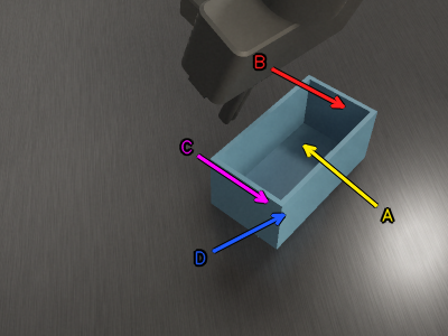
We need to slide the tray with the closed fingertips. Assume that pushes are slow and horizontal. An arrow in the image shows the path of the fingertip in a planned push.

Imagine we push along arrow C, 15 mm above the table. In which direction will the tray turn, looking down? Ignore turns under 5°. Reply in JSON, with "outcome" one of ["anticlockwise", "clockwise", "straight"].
{"outcome": "anticlockwise"}

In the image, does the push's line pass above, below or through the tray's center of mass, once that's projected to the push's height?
Below it

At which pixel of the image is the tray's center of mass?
(292, 162)

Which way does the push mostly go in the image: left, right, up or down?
right

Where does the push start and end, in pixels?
From (198, 156) to (265, 201)
